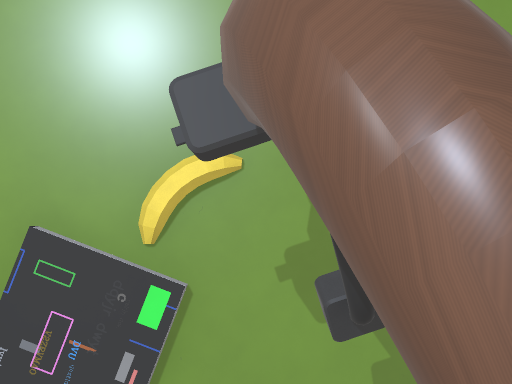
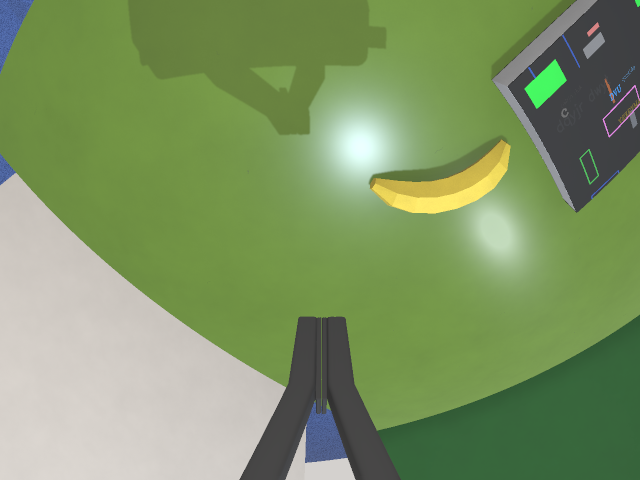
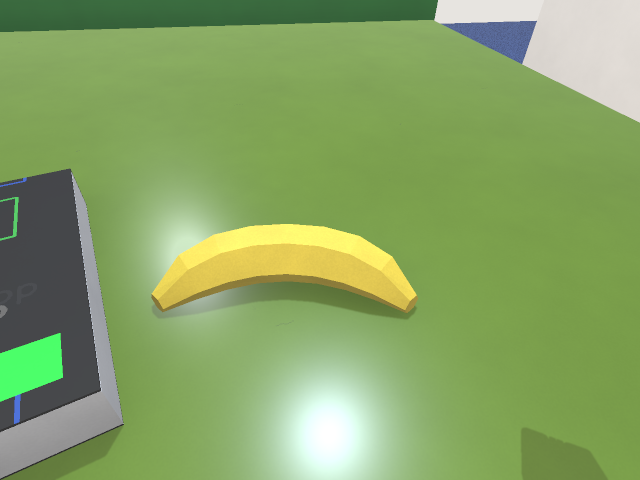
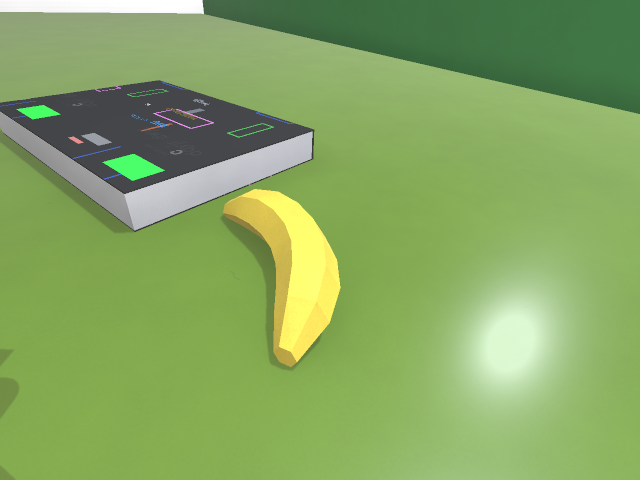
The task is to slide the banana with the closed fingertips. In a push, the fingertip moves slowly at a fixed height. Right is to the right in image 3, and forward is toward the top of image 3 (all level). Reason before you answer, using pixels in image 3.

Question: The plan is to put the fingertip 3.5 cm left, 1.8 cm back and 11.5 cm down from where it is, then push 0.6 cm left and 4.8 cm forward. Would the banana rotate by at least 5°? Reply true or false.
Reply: Center of mass: [287, 262]
Path: [425, 357] to [391, 264]
Looking along the push, its line passes 4.7 cm right of the center of mass.
Pushing on the right turns it counterclockwise.
Answer: true
